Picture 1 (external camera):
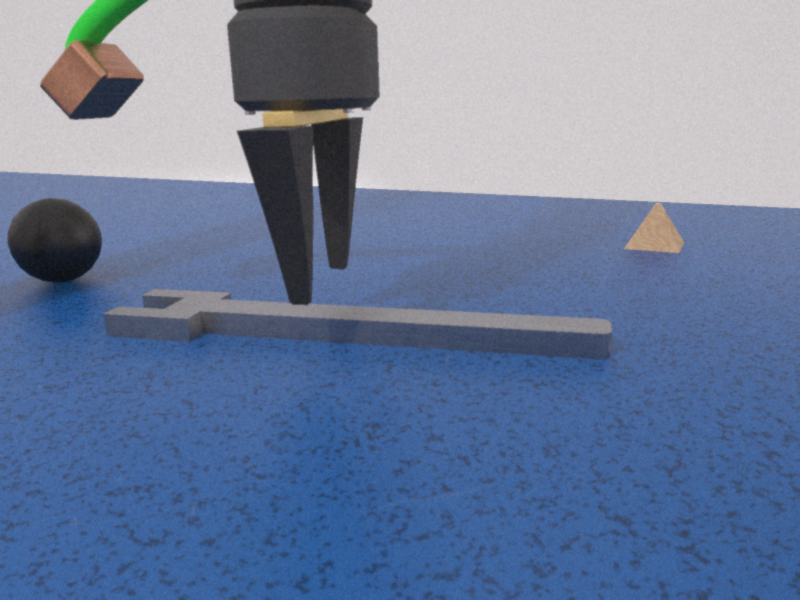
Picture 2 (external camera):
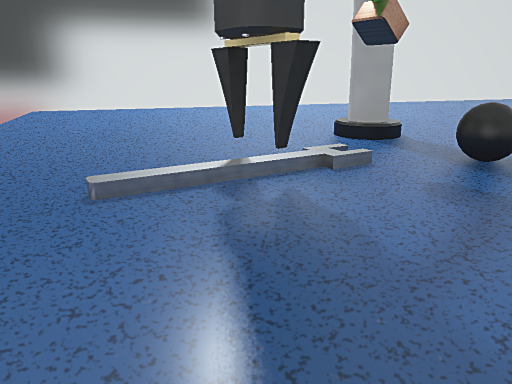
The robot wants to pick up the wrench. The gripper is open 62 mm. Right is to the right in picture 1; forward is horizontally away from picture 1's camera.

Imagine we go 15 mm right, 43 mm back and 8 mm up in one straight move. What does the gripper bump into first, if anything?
Nothing
